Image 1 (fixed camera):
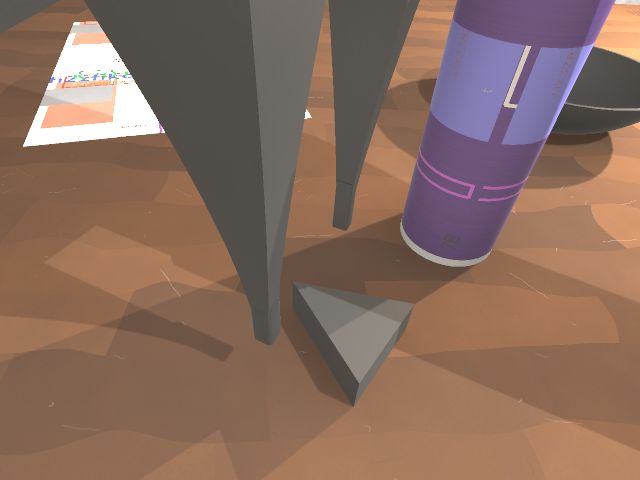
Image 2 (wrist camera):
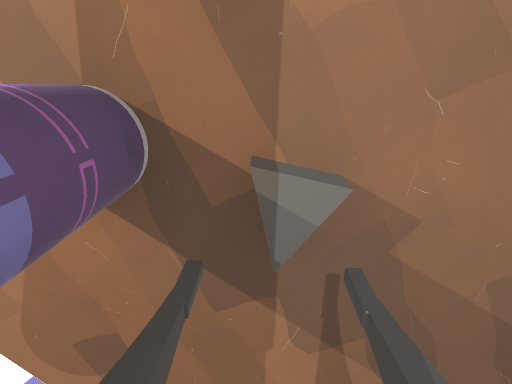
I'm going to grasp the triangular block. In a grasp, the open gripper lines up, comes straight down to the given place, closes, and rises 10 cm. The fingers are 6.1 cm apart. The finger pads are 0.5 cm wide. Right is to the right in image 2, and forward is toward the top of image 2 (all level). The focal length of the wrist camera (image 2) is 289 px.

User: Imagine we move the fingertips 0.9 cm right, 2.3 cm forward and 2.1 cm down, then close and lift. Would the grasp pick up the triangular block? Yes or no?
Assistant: Yes

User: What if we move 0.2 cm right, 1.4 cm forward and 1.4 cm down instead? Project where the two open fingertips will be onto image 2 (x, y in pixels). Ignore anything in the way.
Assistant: (210, 224) and (343, 230)

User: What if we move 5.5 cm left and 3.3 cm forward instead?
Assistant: (61, 195) and (212, 202)
